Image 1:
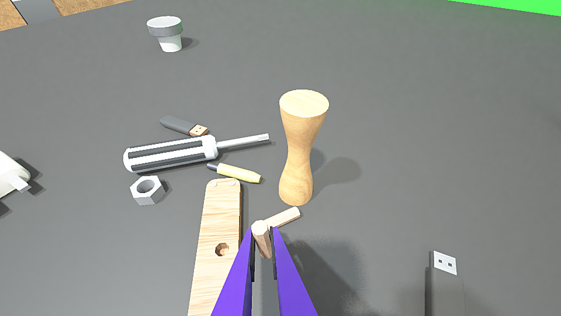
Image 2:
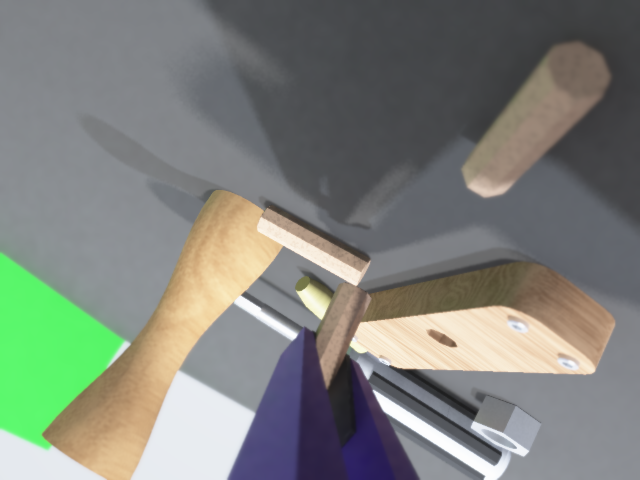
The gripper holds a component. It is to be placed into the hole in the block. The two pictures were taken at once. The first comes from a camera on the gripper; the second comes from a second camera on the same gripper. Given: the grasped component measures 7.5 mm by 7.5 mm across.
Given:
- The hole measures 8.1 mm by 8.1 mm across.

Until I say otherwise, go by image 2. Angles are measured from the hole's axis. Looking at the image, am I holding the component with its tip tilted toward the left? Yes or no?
Yes
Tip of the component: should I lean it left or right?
Right.
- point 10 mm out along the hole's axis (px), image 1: (219, 242)
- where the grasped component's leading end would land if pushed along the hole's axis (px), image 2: (365, 273)
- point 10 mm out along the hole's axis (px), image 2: (422, 373)
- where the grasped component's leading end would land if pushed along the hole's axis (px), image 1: (267, 255)
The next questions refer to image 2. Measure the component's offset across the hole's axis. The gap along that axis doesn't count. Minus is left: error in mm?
-23 mm
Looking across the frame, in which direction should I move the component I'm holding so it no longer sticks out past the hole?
To the right.
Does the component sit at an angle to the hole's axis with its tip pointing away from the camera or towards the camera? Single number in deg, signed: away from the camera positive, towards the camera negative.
-1.9
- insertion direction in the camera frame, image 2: [0.50, -0.80, 0.32]
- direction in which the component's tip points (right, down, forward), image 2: [0.43, -0.85, 0.30]
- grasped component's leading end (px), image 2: (355, 290)
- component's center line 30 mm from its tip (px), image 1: (259, 227)
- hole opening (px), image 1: (222, 249)
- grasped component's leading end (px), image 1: (267, 252)
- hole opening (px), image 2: (441, 338)
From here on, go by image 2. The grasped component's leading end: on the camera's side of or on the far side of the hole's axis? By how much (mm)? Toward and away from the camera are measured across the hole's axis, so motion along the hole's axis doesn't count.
camera's side, 15 mm
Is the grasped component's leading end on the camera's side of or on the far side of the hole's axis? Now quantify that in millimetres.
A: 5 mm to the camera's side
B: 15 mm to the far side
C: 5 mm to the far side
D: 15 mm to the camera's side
D
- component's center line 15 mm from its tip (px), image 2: (327, 349)
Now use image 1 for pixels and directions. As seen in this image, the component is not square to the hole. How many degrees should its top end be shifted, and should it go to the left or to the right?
5.0 degrees, to the right
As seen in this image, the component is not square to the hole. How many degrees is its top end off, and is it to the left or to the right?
5.0 degrees, to the left
